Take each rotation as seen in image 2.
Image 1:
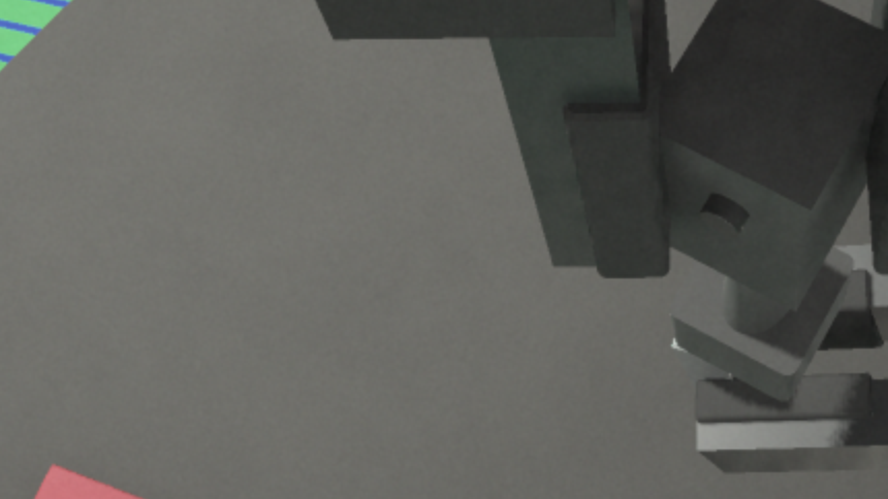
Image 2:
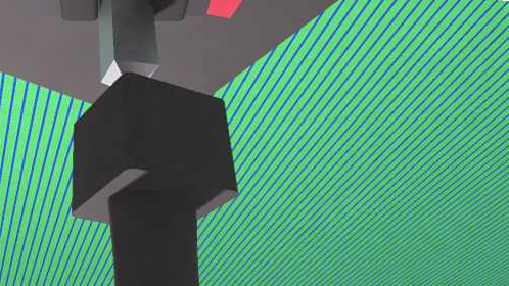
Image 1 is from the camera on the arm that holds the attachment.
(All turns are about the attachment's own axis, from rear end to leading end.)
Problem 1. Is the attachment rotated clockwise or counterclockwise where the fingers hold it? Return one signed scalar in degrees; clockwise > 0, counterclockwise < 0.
29
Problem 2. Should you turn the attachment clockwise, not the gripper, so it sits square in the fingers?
no
